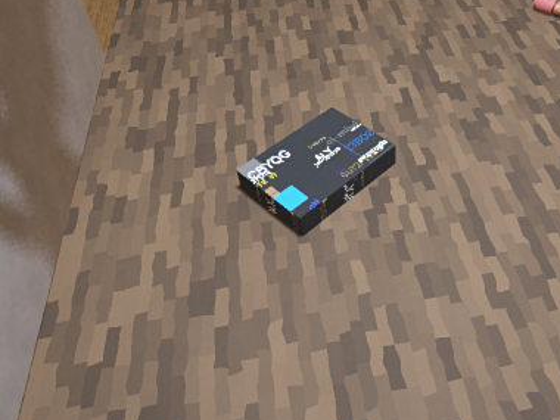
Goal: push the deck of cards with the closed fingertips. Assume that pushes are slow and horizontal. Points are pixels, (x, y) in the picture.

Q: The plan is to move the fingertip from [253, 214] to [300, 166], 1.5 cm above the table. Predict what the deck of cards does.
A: It slides, and turns clockwise by about 15° (seen from above).
